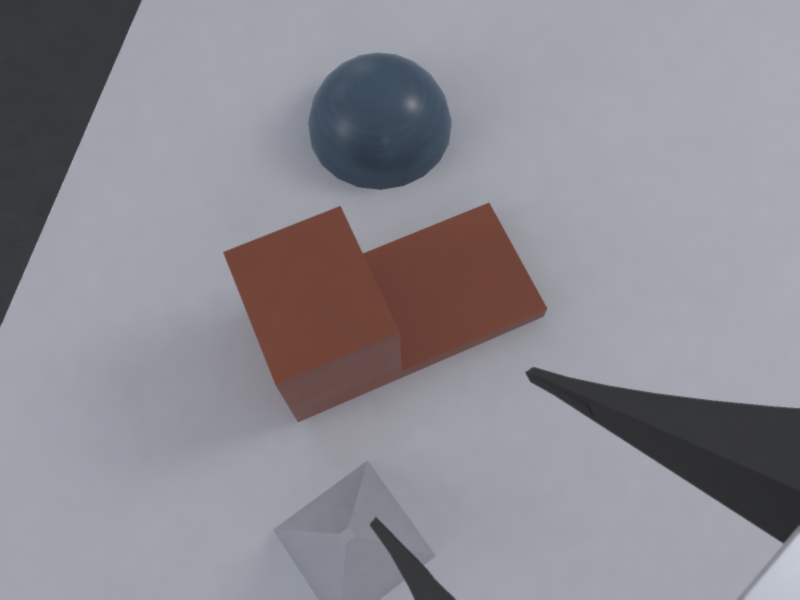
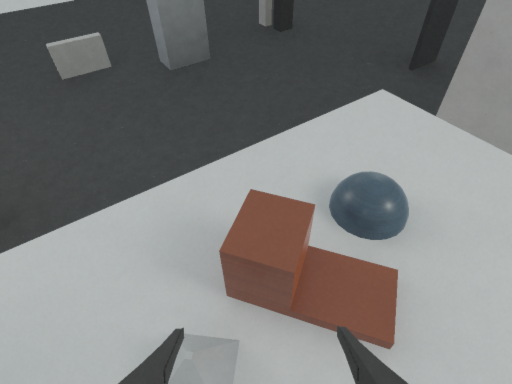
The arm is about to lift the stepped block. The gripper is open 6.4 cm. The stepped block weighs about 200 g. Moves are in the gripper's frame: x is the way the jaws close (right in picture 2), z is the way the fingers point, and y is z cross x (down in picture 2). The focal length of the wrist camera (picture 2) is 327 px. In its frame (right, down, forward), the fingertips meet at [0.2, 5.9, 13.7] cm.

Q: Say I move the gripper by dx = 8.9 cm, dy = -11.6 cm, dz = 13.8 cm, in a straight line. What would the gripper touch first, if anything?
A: Nothing
